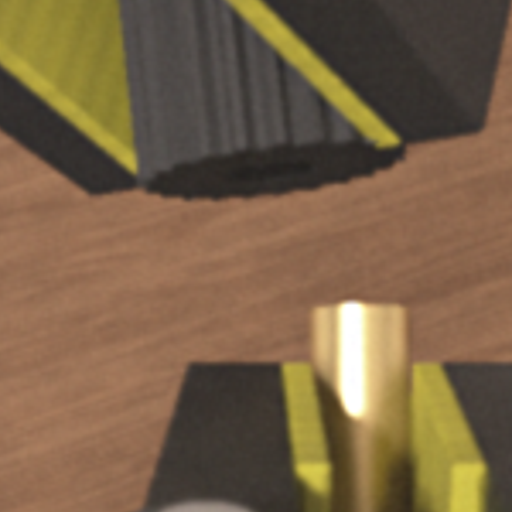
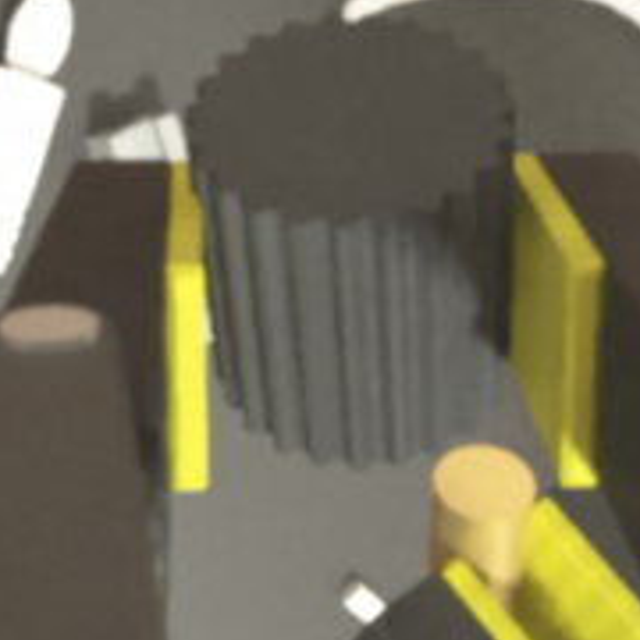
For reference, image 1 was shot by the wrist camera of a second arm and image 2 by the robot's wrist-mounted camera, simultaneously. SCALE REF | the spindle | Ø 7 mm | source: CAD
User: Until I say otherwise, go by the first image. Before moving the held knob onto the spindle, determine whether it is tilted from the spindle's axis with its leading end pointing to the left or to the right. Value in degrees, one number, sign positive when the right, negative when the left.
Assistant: 6
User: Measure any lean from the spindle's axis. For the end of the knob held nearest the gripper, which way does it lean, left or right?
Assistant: left
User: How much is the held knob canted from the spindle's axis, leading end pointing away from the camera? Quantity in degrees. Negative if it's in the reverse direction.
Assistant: 0
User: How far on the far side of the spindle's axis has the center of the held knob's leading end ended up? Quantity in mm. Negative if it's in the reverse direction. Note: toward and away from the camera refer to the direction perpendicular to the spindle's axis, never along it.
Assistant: 7
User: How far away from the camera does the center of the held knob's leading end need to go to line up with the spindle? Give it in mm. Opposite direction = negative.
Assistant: -7
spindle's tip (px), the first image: [359, 310]
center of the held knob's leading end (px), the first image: [272, 172]
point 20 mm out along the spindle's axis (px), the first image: [357, 28]
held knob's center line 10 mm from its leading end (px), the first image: [257, 40]
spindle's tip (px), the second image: [484, 482]
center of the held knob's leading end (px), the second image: [362, 353]
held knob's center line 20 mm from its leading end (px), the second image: [348, 131]
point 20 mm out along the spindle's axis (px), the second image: [509, 268]
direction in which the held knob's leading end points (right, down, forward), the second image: [0.12, 0.76, 0.64]
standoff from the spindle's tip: 11 mm
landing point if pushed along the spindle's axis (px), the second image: [356, 466]
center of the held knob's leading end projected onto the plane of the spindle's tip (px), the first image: [273, 321]
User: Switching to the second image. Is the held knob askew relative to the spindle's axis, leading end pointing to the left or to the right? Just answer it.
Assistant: right
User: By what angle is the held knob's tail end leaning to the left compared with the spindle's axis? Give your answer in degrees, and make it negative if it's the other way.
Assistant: 4
